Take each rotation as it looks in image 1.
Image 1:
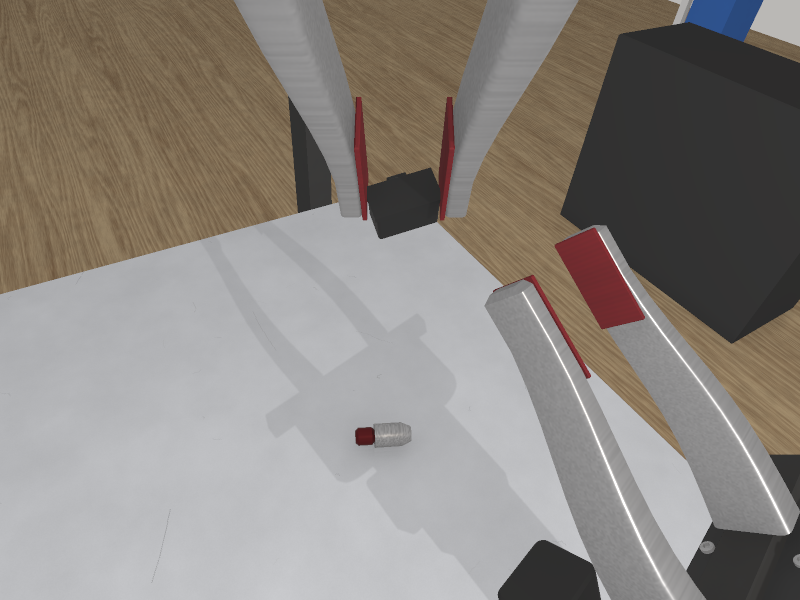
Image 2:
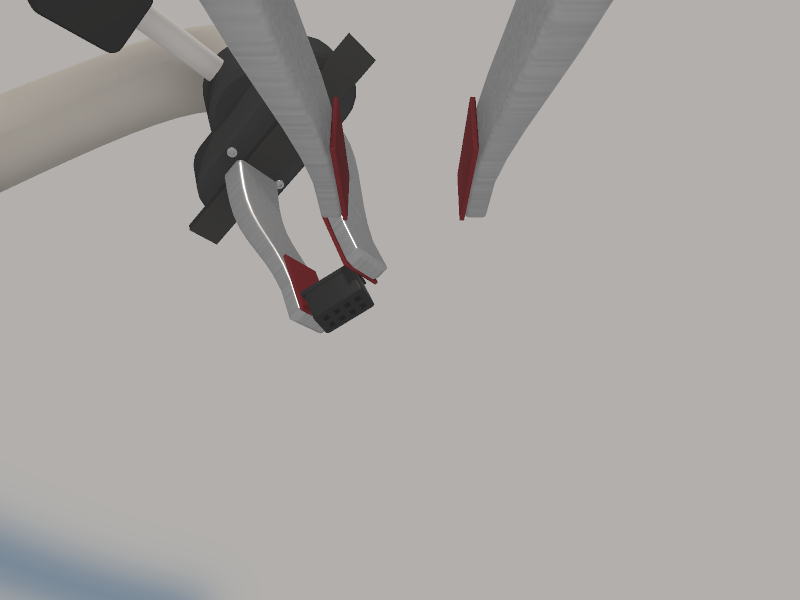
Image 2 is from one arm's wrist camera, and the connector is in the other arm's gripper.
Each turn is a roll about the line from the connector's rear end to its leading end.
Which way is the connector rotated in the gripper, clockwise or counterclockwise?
counterclockwise
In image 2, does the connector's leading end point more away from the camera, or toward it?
toward
